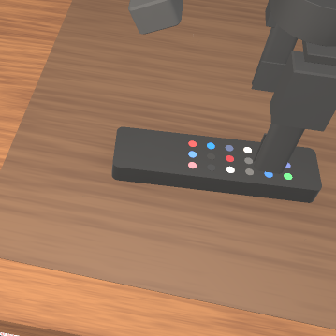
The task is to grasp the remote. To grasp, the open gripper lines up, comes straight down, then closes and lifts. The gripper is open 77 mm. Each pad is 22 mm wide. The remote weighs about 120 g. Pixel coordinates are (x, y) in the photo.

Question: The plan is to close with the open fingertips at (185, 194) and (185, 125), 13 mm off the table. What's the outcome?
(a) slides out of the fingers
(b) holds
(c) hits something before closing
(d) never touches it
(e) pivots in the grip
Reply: b
